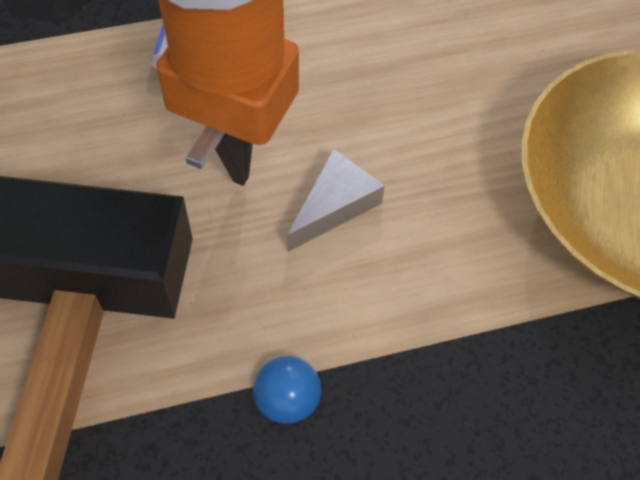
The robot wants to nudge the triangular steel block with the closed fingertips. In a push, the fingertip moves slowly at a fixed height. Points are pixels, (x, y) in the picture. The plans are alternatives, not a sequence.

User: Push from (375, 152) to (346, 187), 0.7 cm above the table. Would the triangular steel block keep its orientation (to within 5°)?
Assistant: Yes

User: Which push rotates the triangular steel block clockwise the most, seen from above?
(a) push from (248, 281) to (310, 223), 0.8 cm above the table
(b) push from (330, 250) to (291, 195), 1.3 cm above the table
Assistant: (b)

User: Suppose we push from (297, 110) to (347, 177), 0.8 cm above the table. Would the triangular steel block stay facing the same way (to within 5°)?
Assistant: No

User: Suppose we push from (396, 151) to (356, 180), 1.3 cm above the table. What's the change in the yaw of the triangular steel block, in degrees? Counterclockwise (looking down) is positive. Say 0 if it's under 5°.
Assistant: 0

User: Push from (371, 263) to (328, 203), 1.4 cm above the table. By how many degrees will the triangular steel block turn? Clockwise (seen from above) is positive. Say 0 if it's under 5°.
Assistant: 20

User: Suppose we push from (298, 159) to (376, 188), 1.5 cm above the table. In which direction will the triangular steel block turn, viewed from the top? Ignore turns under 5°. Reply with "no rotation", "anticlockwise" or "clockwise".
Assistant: clockwise

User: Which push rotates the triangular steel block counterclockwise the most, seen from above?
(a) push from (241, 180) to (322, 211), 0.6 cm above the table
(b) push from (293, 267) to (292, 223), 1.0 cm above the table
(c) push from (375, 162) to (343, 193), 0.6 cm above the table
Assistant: (a)
